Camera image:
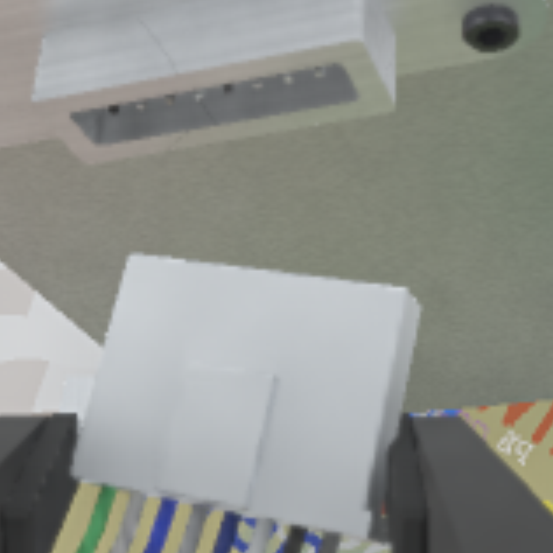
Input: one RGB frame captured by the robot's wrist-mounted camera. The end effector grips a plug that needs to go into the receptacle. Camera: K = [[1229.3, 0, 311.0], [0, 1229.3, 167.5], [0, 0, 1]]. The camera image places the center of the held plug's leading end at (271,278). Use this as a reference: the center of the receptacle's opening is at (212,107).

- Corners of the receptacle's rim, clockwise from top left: (66,113), (341,62), (362,100), (96,147)
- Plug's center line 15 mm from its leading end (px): (232,444)
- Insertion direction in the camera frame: [0.03, -0.85, 0.53]
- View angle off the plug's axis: 76°
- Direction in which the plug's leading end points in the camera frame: [0.21, -0.92, 0.32]
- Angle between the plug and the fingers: 60°
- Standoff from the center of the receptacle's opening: 15.6 mm
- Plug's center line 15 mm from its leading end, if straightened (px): (263,438)
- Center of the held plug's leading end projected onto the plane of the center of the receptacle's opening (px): (279,133)
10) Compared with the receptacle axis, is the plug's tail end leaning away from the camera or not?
Yes
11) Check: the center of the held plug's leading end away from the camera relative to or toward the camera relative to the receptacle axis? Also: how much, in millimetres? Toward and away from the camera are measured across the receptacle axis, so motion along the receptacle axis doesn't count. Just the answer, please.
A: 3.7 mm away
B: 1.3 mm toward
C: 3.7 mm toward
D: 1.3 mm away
A
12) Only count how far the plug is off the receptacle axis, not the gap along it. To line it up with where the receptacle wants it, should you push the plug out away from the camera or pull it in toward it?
Pull in
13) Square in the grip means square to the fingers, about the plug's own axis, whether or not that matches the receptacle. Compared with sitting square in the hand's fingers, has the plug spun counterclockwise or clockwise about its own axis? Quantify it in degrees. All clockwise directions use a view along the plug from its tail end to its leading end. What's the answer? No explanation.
19° counterclockwise
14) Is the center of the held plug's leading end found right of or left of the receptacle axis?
Right
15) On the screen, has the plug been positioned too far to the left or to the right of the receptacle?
It has been positioned too far to the right.
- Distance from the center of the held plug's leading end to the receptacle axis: 7.5 mm
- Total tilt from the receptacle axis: 17°
